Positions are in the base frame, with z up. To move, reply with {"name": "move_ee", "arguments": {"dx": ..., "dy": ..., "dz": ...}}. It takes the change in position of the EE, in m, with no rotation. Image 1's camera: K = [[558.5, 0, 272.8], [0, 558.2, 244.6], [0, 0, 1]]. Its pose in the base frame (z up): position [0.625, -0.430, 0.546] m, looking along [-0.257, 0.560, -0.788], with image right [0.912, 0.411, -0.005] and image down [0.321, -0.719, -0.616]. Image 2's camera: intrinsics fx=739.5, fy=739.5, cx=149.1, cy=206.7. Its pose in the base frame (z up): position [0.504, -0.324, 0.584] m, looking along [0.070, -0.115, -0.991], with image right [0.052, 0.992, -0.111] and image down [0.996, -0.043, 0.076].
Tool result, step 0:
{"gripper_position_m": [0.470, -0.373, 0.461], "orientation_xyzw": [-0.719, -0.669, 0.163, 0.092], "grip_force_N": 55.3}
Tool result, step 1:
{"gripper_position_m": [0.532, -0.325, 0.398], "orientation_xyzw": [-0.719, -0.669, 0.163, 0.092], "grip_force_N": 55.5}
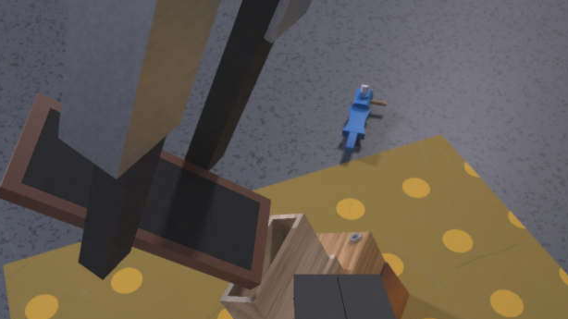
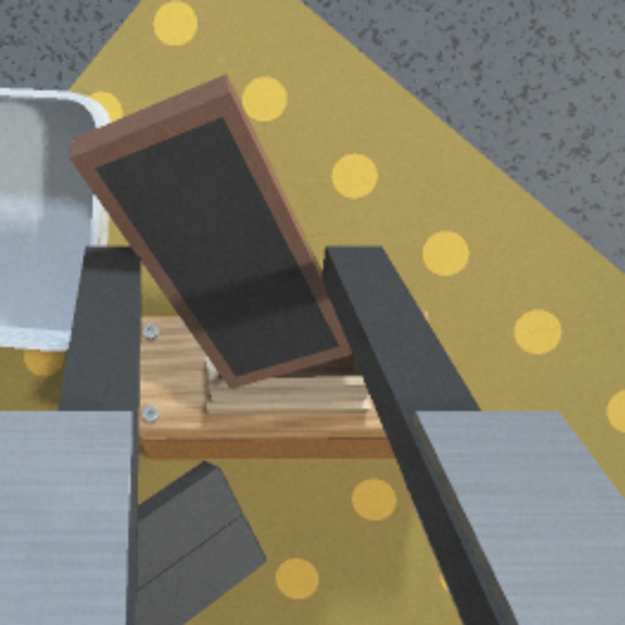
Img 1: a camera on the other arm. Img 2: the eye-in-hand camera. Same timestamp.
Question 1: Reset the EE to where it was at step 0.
{"name": "move_ee", "arguments": {"dx": -0.062, "dy": -0.048, "dz": 0.063}}
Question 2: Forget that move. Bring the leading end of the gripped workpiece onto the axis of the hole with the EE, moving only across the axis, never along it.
{"name": "move_ee", "arguments": {"dx": -0.003, "dy": 0.000, "dz": -0.002}}
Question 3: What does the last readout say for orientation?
[-0.719, -0.669, 0.163, 0.092]
